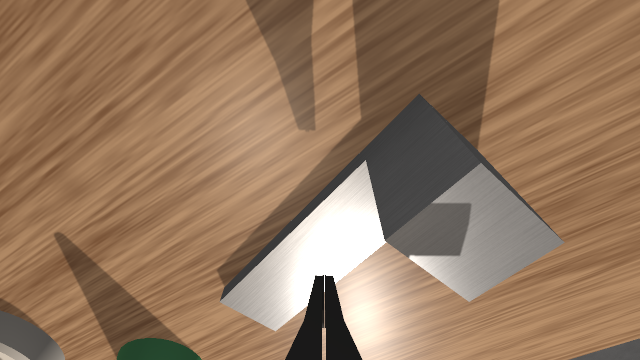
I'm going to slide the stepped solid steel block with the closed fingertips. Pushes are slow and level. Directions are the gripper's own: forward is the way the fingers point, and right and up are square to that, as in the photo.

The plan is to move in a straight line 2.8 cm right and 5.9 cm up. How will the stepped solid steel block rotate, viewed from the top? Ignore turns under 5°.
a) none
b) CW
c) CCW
b

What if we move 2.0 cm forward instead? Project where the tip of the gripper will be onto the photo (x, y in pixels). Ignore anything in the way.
[324, 250]

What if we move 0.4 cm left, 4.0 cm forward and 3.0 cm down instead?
[316, 266]

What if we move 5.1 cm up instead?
[324, 177]
